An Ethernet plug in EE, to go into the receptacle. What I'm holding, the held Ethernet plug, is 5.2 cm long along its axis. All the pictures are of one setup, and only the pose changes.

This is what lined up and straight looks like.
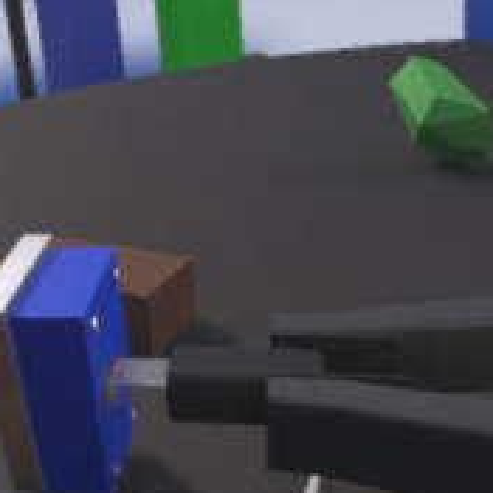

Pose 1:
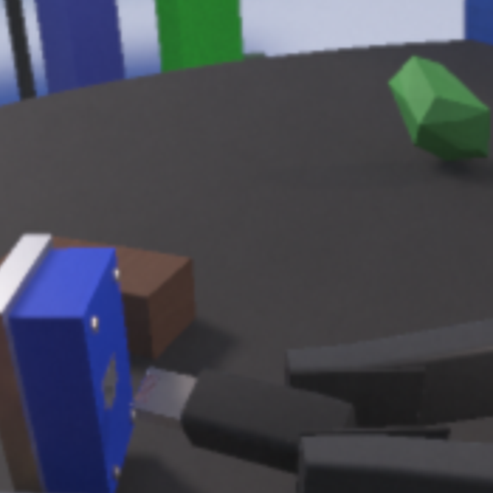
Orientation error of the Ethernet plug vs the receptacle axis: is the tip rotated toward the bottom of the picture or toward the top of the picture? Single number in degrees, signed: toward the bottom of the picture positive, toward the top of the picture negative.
-11
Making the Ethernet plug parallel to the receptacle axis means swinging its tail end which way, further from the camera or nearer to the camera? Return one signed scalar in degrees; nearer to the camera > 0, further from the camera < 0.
-17

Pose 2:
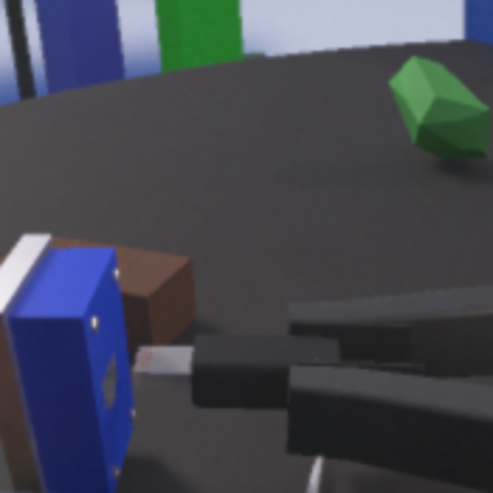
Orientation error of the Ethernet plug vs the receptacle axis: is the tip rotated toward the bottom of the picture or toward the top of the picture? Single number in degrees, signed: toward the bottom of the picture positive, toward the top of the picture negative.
0
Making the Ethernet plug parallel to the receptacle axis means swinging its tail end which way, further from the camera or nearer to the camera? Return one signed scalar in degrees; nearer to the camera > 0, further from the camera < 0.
1

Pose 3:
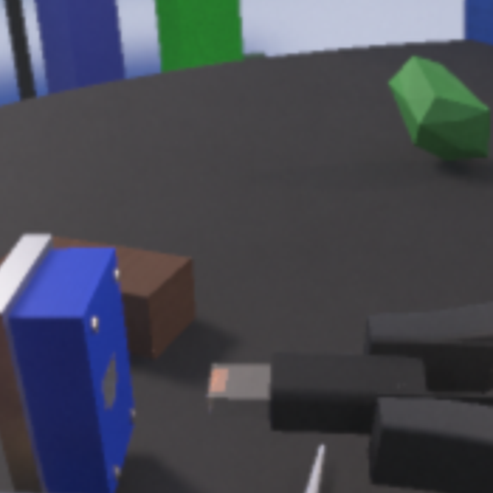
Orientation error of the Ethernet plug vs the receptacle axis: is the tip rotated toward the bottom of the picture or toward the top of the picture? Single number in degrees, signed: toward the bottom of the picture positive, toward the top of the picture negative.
0
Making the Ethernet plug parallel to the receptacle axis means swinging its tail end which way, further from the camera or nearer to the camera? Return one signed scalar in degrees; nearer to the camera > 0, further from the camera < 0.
-3

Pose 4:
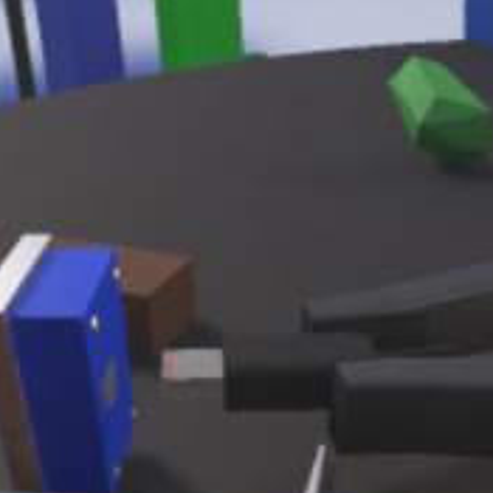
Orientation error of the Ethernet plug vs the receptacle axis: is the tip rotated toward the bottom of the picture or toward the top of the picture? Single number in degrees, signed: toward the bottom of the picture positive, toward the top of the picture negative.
3
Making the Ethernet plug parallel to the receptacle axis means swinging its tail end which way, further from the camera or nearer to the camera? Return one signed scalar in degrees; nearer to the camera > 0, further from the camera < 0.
6

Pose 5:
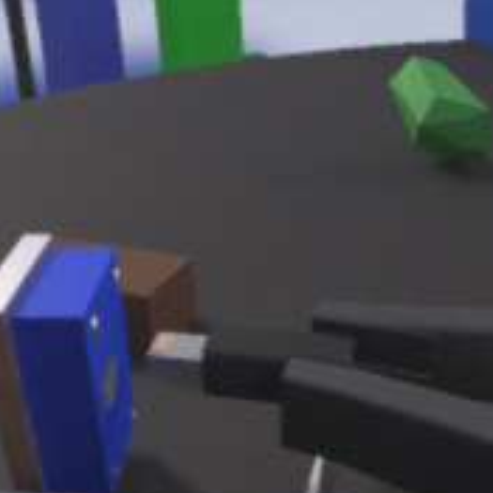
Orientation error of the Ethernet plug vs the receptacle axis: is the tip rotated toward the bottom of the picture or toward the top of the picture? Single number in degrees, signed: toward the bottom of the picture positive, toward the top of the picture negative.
-4
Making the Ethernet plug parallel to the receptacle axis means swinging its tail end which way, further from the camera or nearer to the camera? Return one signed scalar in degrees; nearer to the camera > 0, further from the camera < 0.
-7

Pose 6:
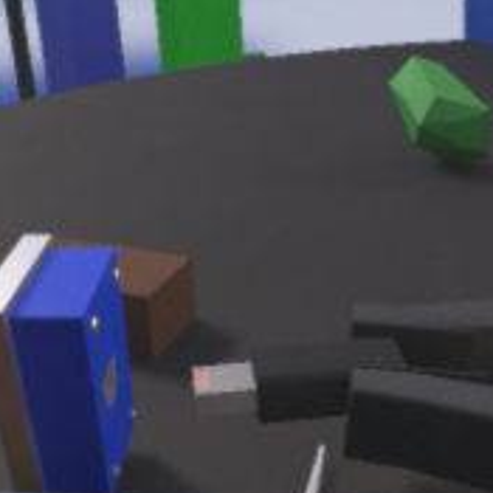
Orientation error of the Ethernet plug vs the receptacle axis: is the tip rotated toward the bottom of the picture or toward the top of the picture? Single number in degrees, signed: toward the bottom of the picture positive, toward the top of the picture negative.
7
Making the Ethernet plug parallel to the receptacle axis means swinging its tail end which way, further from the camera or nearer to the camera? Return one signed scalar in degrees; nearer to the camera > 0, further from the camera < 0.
8

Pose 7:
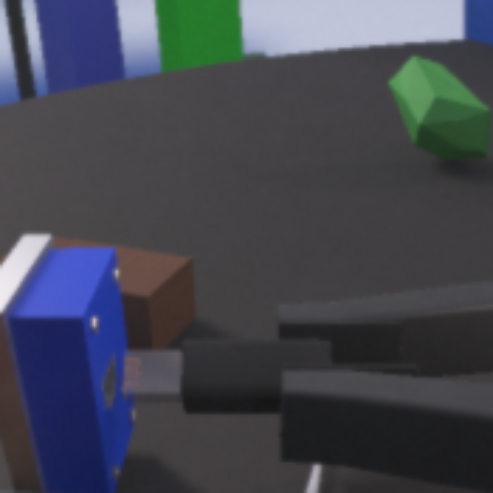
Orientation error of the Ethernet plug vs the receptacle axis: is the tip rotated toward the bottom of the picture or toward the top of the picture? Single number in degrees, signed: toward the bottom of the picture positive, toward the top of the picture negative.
2
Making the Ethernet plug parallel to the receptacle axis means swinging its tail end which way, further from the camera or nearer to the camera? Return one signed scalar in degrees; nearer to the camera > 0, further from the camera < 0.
3
